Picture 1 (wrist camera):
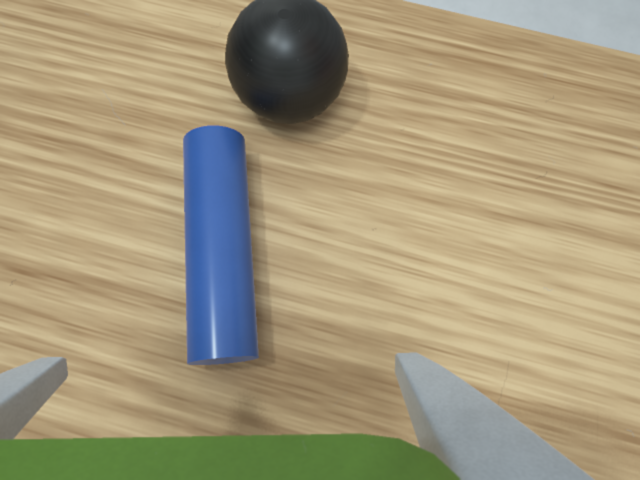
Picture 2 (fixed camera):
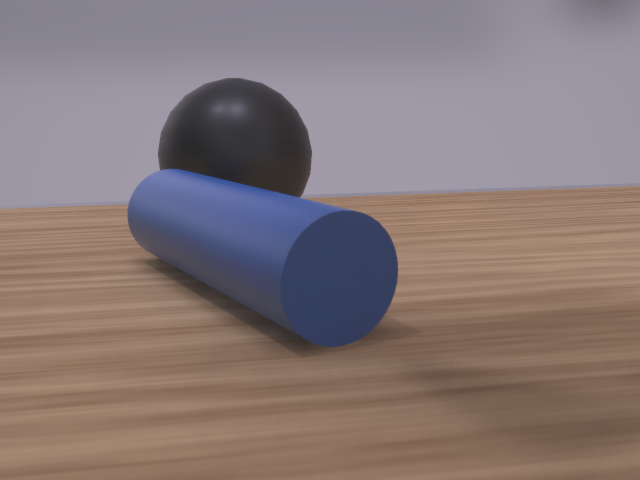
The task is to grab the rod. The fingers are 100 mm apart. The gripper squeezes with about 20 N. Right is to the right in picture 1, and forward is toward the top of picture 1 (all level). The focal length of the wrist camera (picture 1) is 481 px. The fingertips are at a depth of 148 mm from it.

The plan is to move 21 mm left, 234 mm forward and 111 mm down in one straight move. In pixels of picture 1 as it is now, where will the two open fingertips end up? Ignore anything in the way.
[170, 19] and [318, 20]

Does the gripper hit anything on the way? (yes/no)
yes
